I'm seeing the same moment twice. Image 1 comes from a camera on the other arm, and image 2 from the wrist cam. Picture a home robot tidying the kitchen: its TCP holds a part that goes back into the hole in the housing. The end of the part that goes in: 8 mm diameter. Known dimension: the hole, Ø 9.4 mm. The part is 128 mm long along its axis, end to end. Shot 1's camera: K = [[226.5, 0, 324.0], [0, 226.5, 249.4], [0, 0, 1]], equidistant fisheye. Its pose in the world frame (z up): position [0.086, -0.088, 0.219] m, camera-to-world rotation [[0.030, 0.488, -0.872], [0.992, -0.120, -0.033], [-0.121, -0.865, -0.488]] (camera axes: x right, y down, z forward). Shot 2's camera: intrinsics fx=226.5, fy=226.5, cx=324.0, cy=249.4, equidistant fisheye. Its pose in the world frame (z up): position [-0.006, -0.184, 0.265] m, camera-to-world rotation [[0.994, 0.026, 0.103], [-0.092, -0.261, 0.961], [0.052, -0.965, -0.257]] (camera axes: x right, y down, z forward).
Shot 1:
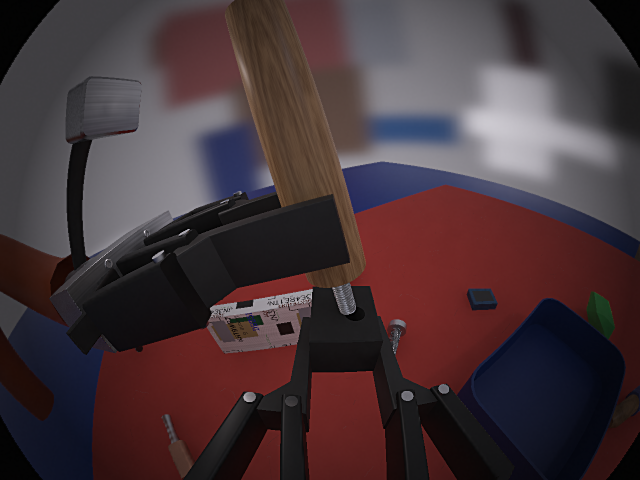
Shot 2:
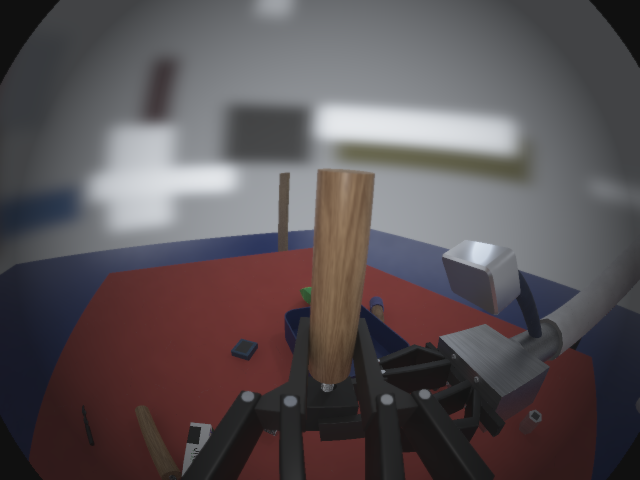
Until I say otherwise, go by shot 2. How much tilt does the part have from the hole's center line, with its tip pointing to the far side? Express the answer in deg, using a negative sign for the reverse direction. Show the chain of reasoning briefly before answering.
If it were straight, the part would be seen about 47° from end-on
It's seen about 32° from end-on
Its tail end leans 47 - 32 = 15° to the near side, so its tip points to the far side
Final answer: +15
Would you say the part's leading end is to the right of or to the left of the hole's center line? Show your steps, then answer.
Tip at (327, 387), hole at (329, 385)
Gap along the axis ≈ 1.1 mm
Pushed straight in, it lands at (327, 388)
Its miss has a component of 2.1 px left
Scale that way ≈ 1.52 px/mm
Offset = 2.1 / 1.52 = 1.4 mm
Final answer: left
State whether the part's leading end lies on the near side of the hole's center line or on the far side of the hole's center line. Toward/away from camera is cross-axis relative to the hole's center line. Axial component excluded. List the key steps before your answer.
Shot 2: tip at (327, 387), hole at (329, 385)
Shot 1: tip at (348, 309), hole at (354, 313)
Let g be the gap along the axis, d the offset away from shot 2's camera, and s the offset to the right in shot 2
s ≈ -1.4 mm
In shot 2 it looks -1.4 mm out along the axis: 0.74 g + 0.67 d = -1.4
In shot 1 it looks -3.3 mm across the axis (right is positive): 1.0 d + 0.05 s = -3.3
Solving: g = 1.0 mm, d = -3.2 mm
Final answer: near side
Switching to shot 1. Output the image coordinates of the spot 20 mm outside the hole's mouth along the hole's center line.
(358, 278)
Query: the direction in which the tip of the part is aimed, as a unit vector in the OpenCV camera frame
[0.27, 0.85, 0.46]
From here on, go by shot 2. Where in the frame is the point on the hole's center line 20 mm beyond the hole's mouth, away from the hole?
(331, 362)
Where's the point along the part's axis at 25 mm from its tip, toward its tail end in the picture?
(329, 365)
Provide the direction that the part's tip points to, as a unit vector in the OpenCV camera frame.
[-0.05, 0.92, 0.40]
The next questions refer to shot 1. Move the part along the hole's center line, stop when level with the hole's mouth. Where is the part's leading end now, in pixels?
(347, 310)
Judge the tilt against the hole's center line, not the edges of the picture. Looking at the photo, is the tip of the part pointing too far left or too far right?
It's pointing too far right.
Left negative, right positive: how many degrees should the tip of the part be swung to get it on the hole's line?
-16°
